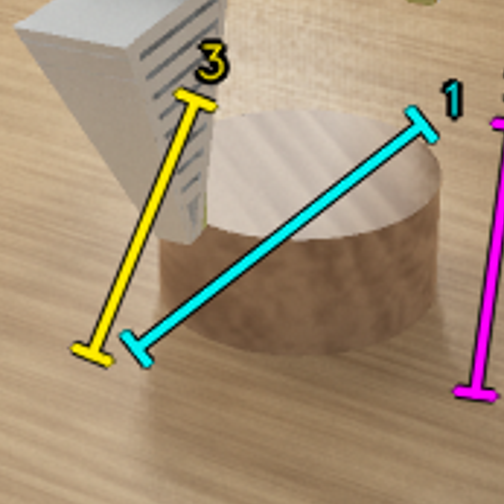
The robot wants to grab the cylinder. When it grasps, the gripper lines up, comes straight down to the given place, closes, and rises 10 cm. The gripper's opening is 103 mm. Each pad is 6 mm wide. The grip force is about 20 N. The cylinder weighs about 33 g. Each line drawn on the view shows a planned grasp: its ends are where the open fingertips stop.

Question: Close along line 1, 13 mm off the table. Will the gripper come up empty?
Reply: No.
